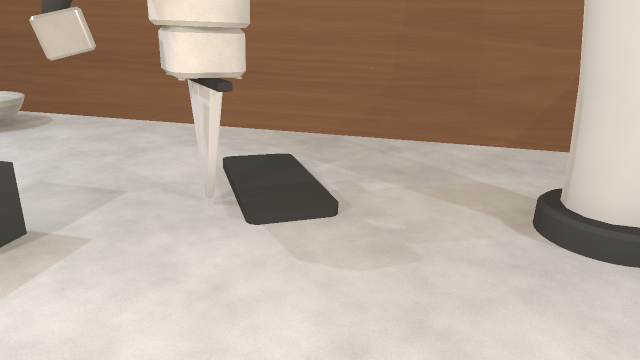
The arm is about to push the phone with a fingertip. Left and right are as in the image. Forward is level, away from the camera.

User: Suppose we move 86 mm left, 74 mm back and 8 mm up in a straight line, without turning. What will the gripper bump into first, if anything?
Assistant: Nothing
